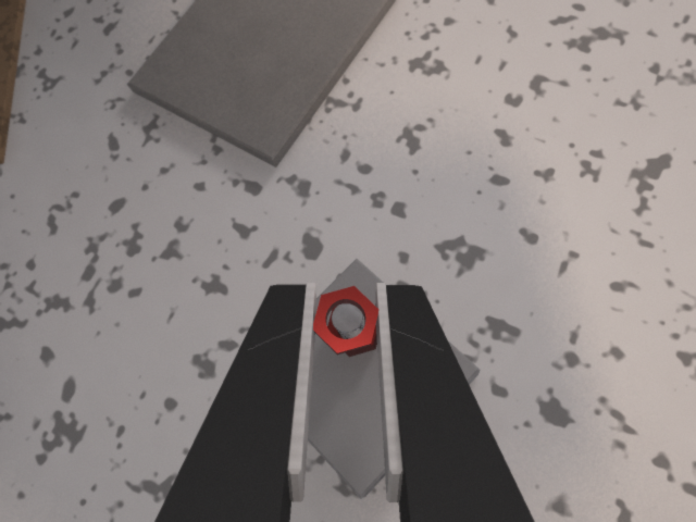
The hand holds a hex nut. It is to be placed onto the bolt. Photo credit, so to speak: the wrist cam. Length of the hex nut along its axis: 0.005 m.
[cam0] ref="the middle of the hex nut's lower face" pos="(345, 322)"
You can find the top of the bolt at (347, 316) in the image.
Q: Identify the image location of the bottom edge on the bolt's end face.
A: (347, 332)
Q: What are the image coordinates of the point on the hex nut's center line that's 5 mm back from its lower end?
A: (345, 319)
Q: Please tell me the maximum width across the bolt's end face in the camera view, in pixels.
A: 32 px
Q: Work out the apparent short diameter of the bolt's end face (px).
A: 30 px
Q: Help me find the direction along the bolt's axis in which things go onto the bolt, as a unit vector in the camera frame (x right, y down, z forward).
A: [0.16, 0.33, 0.93]
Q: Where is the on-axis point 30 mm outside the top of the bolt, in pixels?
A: (312, 262)
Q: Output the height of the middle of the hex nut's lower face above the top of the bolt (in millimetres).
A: 8 mm
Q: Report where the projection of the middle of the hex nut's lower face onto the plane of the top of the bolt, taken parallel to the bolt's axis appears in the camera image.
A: (352, 332)
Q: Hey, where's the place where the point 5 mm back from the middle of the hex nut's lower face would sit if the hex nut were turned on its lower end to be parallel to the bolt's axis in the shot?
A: (340, 315)
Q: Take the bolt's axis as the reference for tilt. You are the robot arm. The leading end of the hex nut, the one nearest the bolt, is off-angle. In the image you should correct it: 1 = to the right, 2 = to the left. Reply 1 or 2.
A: 1
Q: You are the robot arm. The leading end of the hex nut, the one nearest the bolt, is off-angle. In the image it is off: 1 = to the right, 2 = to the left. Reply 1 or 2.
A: 2
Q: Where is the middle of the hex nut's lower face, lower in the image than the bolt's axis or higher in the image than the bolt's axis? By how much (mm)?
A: lower, 3 mm
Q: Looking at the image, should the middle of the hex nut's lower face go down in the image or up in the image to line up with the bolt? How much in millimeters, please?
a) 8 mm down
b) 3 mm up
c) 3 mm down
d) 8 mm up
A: b
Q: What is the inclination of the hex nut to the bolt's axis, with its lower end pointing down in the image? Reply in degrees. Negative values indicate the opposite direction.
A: -7
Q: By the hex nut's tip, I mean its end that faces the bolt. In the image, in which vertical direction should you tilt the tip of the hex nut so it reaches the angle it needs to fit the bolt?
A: Down
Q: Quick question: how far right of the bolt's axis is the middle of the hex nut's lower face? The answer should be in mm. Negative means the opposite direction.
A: 1
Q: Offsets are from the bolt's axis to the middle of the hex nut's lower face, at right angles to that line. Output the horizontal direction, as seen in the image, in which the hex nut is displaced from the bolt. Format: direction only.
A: right
